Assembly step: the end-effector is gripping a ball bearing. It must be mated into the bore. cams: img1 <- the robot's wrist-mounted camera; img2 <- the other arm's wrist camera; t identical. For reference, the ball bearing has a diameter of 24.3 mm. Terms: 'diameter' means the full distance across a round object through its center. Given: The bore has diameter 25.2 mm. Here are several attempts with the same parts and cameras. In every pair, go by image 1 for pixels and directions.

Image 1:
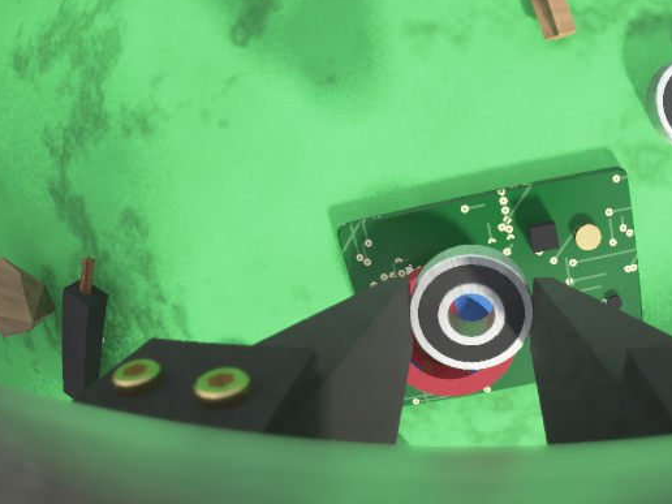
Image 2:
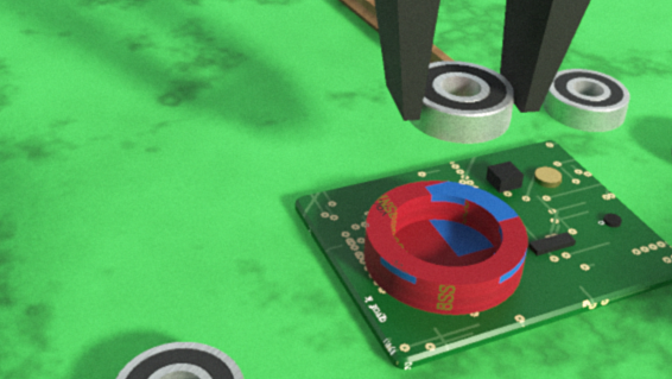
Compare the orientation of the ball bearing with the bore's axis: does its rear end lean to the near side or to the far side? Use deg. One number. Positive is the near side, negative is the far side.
0
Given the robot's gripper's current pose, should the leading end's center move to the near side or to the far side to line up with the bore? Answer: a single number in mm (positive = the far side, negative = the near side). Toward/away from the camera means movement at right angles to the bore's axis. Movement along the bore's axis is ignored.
18.2
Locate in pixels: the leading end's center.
x=471, y=301
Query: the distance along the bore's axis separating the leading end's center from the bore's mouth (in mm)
18.7 mm

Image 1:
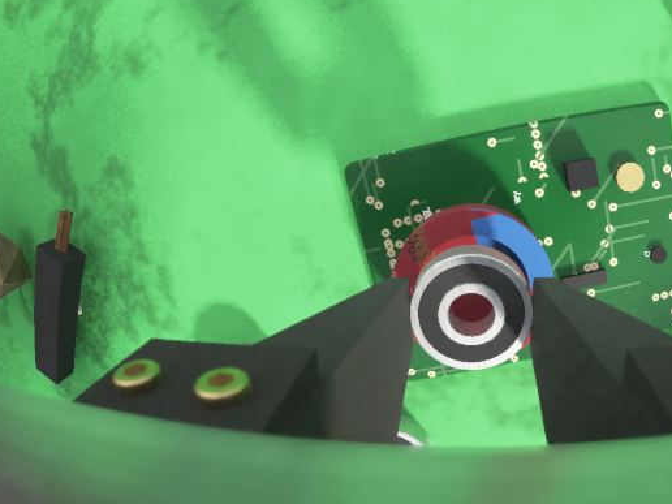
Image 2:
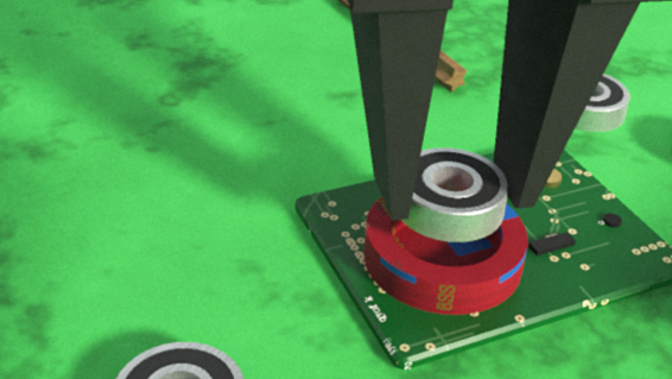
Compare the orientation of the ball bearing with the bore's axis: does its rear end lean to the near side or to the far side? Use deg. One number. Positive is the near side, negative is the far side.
0
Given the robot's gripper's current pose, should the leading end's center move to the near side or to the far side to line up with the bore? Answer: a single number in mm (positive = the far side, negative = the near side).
0.0
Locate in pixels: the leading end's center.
x=471, y=301
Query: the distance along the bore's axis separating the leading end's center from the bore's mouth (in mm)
6.5 mm

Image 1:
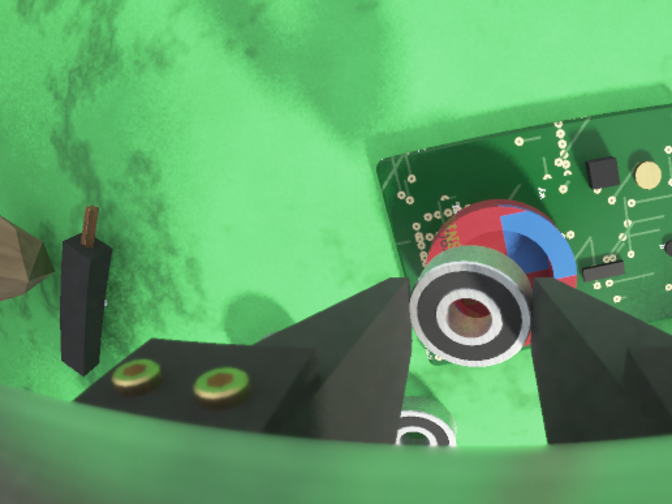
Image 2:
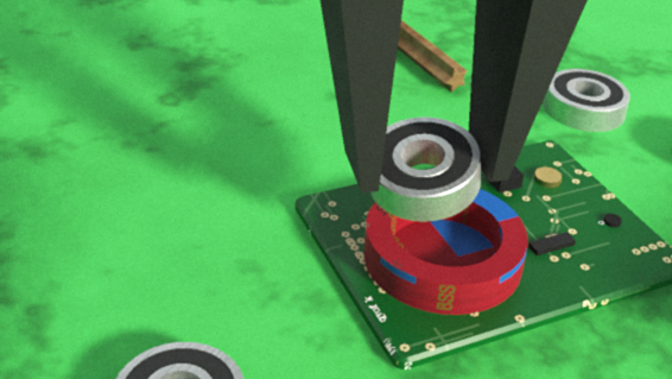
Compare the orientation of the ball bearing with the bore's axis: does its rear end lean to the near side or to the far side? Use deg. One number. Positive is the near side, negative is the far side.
-7
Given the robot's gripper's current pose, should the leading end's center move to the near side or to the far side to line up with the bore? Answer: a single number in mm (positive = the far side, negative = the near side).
2.1
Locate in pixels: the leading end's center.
x=474, y=299
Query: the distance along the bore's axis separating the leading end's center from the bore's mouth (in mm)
13.2 mm

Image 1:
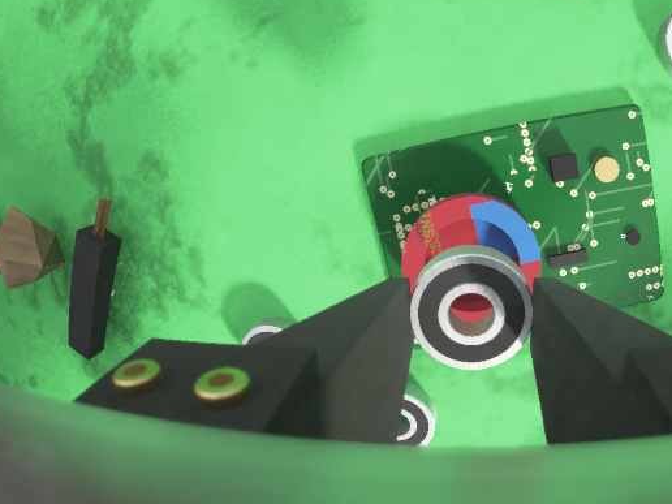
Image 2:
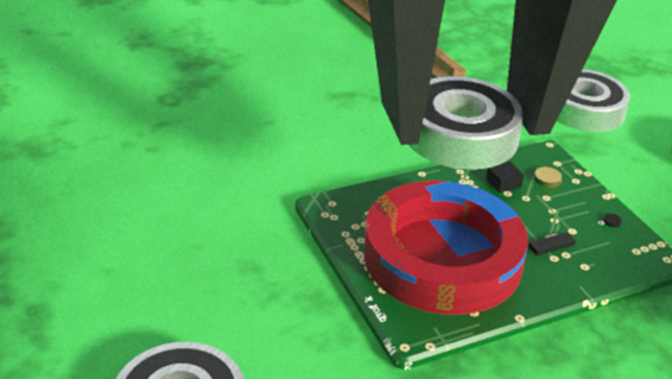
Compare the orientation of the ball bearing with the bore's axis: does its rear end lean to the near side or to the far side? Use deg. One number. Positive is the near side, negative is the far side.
0
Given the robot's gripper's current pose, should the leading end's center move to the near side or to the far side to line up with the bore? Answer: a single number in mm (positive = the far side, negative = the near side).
0.0
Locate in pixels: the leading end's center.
x=471, y=301
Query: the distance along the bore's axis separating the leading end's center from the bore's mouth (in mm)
25.1 mm

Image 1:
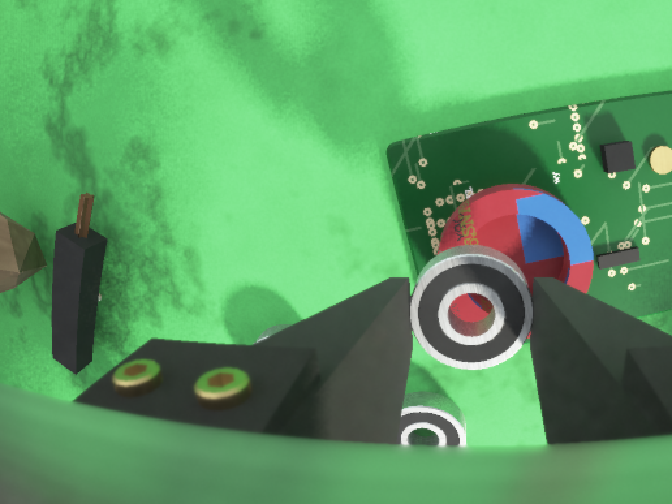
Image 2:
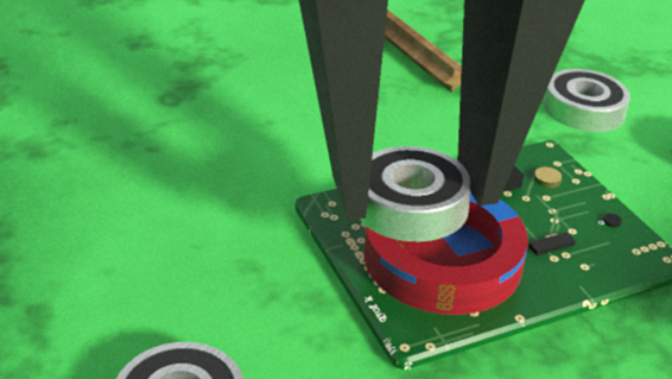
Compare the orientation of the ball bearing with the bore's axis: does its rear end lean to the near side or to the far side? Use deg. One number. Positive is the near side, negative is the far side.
2
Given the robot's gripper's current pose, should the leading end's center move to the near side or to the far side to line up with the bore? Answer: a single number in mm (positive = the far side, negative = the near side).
-1.5
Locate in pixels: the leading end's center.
x=471, y=301
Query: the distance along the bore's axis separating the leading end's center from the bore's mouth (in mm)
10.4 mm
